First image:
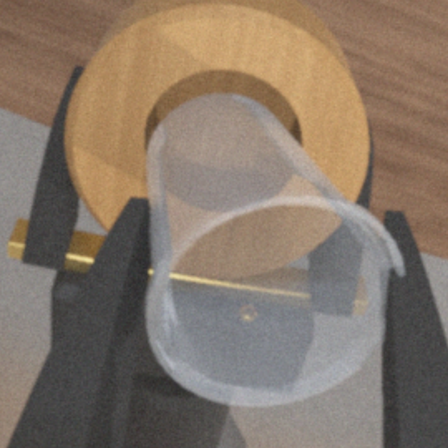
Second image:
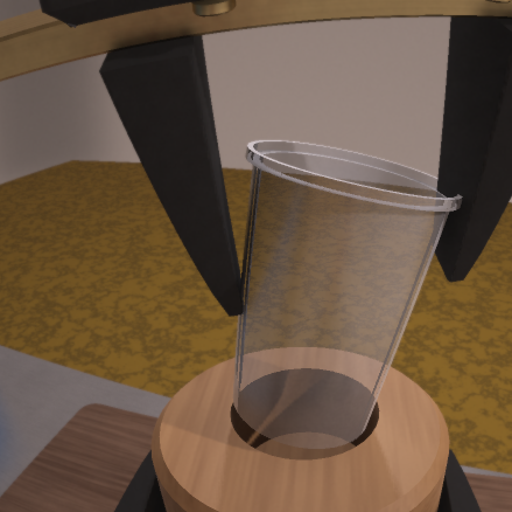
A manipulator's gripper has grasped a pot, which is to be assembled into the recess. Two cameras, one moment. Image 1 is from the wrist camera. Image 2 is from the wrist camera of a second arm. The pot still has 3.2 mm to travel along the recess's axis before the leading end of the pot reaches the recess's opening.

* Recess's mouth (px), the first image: [223, 144]
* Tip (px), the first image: [218, 160]
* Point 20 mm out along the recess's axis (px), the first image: [220, 190]
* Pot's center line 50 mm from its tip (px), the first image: [277, 303]
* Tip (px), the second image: [301, 404]
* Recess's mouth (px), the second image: [304, 409]
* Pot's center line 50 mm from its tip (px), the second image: [354, 176]
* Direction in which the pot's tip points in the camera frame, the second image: [-0.23, 0.89, 0.40]
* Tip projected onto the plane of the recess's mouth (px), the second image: [301, 415]
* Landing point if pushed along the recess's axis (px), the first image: [218, 153]
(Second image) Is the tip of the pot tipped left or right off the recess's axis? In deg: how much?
Left, 11.7°
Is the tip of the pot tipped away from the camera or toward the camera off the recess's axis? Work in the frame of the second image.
Toward
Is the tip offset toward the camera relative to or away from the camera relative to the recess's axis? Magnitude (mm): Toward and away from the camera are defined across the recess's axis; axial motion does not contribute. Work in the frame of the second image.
Toward, 2.3 mm
